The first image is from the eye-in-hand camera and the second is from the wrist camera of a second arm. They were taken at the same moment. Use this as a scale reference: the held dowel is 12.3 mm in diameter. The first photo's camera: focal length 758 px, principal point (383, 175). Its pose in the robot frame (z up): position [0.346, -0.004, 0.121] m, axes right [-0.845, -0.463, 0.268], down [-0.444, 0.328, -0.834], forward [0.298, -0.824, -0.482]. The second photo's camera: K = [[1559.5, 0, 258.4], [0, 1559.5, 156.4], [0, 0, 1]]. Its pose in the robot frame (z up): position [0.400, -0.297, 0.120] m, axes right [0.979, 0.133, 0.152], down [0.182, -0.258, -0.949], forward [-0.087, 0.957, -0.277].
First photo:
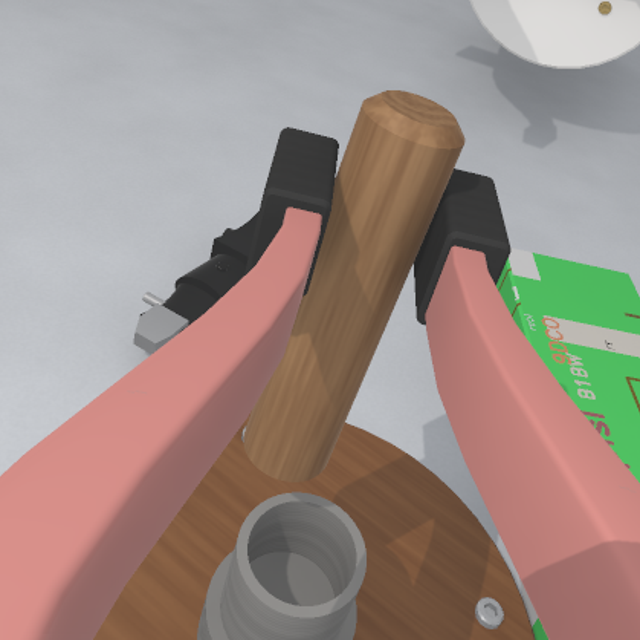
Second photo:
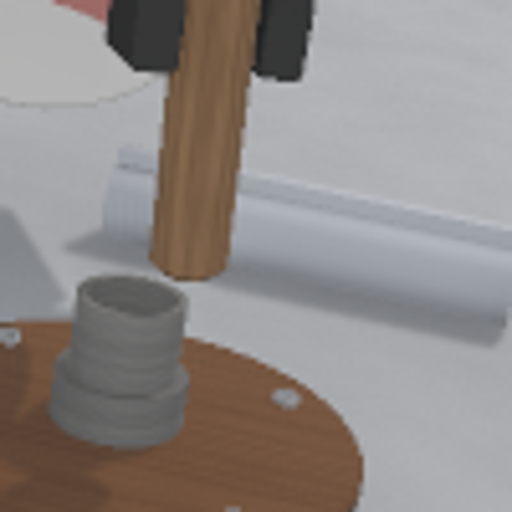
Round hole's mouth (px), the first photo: (302, 550)
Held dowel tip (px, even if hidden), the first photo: (283, 454)
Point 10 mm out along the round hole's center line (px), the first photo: (319, 504)
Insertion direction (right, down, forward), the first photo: [-0.27, 0.83, 0.48]
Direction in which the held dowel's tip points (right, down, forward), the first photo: [-0.33, 0.85, 0.40]
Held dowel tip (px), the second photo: (187, 269)
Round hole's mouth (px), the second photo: (132, 295)
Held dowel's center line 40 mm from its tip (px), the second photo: (214, 23)
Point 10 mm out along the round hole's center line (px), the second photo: (141, 236)
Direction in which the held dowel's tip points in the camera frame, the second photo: [-0.12, 0.92, 0.37]
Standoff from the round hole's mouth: 7.9 mm
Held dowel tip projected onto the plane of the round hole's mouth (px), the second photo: (180, 316)
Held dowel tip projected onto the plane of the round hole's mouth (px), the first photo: (272, 490)
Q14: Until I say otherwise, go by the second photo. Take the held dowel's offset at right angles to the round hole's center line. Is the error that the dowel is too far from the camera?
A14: No
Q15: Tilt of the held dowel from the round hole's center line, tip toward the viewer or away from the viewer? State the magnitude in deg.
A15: Away, 6°
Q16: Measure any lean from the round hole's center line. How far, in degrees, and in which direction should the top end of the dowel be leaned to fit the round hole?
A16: 2° to the right
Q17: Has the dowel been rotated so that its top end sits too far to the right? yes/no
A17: no
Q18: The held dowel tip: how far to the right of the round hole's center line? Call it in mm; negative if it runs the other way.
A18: 7.9
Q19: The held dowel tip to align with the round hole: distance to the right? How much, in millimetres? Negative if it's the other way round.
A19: -7.9
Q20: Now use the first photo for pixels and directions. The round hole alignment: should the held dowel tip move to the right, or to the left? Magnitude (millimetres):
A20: Right, 6.7 mm
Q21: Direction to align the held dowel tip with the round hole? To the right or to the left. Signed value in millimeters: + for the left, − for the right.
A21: -6.7
